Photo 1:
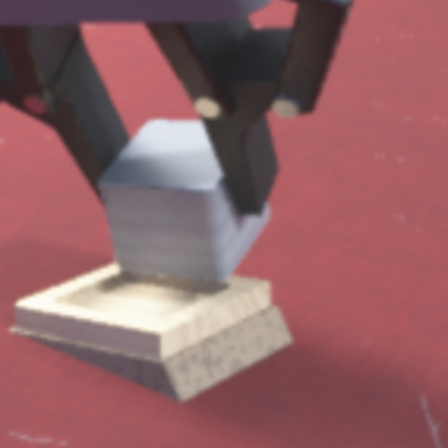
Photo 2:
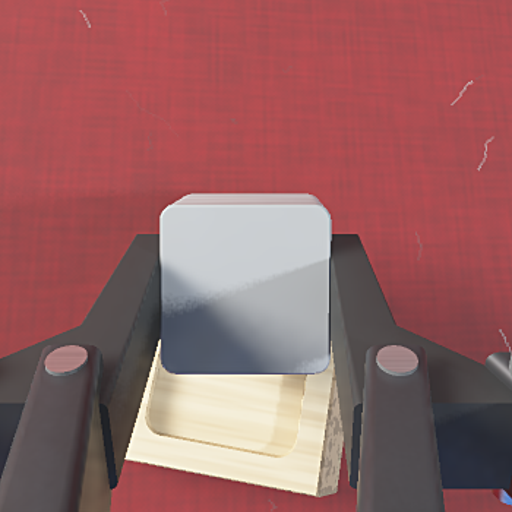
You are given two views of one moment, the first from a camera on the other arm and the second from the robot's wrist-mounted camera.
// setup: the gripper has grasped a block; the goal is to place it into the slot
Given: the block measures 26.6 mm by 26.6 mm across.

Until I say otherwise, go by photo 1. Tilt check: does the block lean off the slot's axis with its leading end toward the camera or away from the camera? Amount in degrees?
away, 17.0°
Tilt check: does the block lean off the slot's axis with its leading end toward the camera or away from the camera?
away
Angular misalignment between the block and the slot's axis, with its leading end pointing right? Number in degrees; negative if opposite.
+7.9
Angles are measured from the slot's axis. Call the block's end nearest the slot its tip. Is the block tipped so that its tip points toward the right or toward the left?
Its tip points toward the right.
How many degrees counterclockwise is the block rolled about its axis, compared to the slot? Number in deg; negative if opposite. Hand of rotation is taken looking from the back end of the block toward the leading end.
+9.9
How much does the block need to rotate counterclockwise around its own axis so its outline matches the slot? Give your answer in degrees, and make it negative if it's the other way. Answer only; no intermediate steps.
-9.9
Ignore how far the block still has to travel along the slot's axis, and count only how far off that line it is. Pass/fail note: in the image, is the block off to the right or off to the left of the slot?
Off to the right
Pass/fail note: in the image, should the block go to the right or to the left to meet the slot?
To the left
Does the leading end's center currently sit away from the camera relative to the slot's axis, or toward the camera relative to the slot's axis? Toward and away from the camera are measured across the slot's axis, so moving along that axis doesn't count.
away
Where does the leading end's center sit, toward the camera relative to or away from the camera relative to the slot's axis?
away
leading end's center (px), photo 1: [194, 242]
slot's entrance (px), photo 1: [141, 292]
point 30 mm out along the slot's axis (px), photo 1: [136, 148]
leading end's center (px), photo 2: [250, 263]
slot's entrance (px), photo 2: [232, 365]
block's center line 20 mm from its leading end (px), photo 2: [245, 287]
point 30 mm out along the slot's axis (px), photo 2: [218, 370]
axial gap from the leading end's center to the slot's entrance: 6.3 mm
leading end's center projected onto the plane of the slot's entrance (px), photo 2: [251, 267]
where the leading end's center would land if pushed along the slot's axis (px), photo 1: [194, 270]
